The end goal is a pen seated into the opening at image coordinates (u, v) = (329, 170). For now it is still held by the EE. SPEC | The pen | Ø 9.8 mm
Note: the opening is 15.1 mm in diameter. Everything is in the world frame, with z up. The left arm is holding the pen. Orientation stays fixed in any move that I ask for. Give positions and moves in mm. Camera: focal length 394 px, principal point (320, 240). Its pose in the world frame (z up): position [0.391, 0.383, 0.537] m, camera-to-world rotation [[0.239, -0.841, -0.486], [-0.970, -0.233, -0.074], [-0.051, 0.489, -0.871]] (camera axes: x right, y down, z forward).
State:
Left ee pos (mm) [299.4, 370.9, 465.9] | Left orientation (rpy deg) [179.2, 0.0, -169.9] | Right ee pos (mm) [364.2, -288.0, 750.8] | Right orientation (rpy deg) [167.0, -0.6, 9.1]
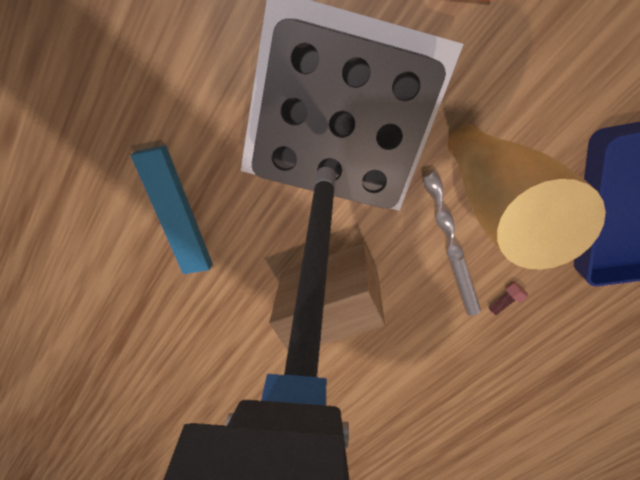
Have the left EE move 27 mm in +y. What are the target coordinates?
[299.4, 397.9, 465.9]
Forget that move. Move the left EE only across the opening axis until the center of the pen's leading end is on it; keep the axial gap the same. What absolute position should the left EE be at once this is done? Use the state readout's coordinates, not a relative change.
[289.4, 367.6, 465.9]
